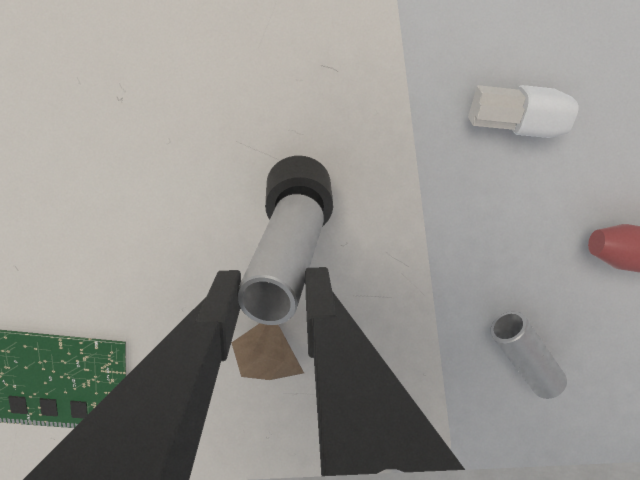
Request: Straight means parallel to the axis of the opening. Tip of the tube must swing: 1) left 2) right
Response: 1
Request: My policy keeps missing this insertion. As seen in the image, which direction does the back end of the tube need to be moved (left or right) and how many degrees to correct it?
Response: Right, 12 degrees
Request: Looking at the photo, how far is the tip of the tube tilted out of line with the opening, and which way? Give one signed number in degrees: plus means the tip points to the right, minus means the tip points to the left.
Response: 12°
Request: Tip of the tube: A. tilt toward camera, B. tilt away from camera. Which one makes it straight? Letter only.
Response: A
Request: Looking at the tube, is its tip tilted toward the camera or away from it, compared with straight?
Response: away
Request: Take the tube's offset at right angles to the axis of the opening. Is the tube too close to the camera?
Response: Yes.
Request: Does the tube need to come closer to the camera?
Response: No.
